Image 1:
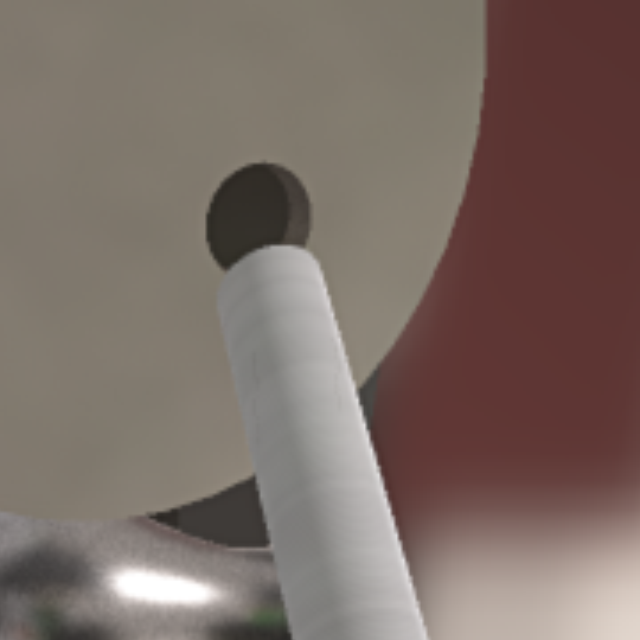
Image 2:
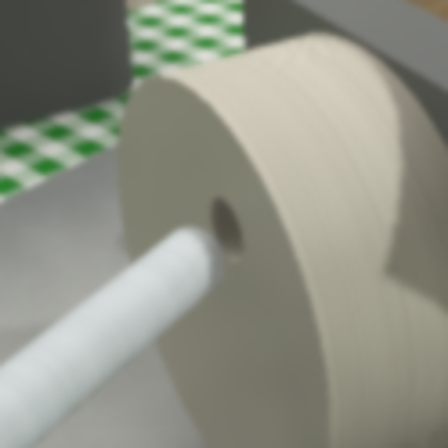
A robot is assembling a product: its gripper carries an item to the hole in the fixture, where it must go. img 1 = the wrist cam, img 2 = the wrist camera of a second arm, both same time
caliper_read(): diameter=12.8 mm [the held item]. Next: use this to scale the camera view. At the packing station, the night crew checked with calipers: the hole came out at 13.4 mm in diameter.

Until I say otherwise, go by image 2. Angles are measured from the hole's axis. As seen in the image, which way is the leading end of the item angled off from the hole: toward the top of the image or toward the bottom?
top

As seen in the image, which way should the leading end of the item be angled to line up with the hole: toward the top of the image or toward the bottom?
bottom

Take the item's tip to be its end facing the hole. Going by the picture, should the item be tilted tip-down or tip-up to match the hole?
tip-down

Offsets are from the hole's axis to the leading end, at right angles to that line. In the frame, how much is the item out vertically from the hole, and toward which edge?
3.4 mm, toward the bottom edge

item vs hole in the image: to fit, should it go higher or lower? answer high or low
high

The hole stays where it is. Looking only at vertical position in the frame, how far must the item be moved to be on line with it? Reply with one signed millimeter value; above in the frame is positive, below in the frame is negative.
+3.4 mm

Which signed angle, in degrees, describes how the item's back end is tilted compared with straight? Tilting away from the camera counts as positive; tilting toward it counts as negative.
-32°

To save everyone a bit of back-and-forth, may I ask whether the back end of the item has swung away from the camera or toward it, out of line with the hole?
Toward

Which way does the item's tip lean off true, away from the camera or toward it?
Away

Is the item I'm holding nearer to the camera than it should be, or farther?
It's nearer than it should be.

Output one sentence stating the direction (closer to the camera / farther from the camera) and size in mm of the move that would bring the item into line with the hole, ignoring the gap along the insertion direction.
Move it 5.4 mm farther from the camera.
